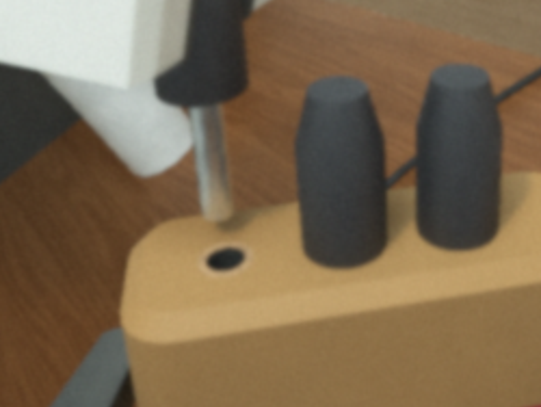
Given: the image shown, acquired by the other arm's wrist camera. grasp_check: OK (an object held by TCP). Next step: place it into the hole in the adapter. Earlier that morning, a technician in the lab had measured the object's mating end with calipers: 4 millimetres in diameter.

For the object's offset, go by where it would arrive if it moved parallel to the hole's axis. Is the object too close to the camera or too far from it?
Too far

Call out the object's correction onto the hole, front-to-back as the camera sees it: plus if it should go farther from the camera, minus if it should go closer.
-5.4 mm

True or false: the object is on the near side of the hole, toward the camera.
False
